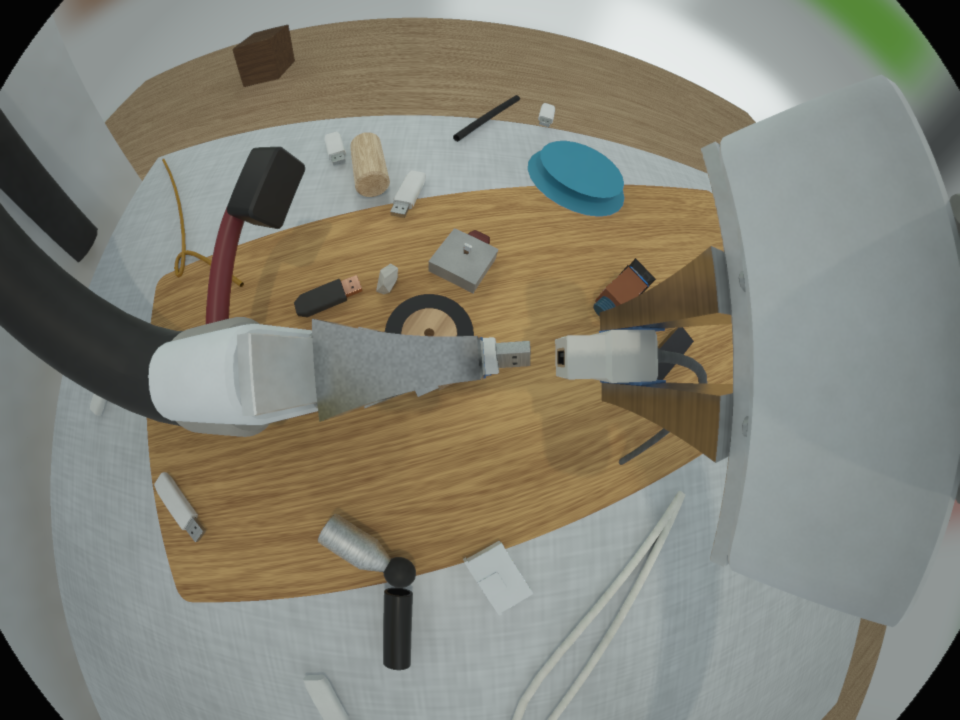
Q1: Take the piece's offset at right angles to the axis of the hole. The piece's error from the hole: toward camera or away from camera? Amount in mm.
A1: Away from camera, 3.7 mm.
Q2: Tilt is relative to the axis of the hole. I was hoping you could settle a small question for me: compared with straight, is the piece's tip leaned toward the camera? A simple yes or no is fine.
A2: Yes
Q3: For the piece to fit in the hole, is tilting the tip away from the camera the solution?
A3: Yes
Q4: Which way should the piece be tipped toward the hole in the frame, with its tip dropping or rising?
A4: dropping
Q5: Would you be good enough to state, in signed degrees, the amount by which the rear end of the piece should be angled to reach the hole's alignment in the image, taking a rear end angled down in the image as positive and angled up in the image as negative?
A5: -3°
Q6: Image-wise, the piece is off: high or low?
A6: High
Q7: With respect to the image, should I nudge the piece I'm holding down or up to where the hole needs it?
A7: down
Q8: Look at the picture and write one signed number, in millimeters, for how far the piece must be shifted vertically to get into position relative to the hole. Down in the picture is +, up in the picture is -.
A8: +1.6 mm
